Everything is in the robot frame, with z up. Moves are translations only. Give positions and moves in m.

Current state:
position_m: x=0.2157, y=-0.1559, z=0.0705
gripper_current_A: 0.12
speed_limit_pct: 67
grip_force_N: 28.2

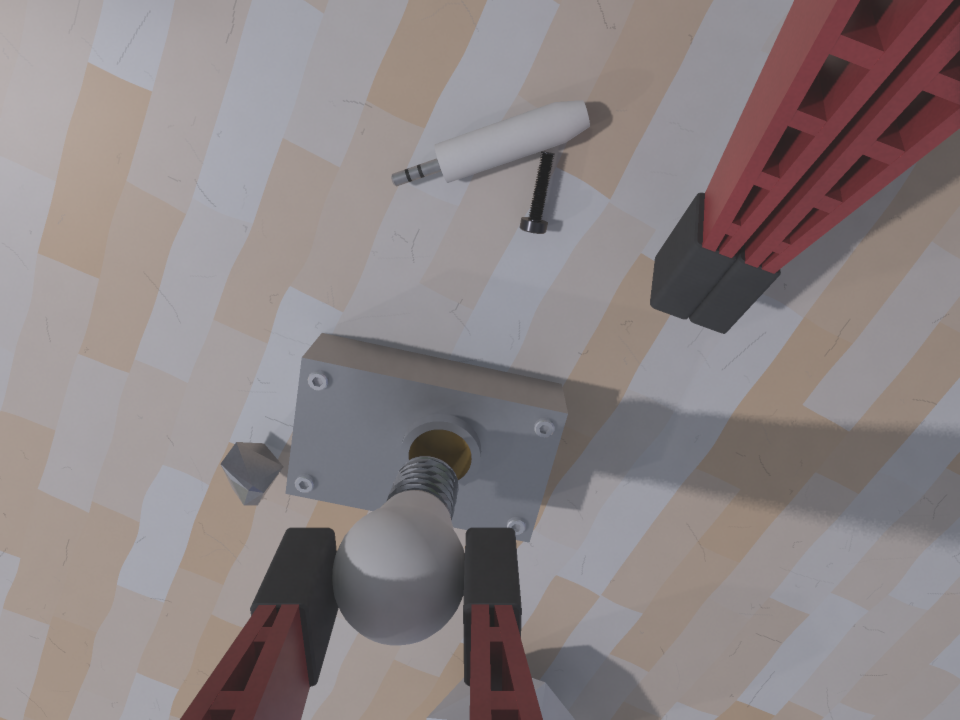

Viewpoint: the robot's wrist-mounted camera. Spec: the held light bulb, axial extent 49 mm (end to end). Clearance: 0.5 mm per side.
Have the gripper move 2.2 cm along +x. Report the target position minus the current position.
x=0.0220, y=0.0000, z=0.0000
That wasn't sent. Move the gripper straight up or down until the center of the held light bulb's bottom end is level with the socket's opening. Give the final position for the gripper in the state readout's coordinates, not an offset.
x=0.2157, y=-0.1559, z=0.0576
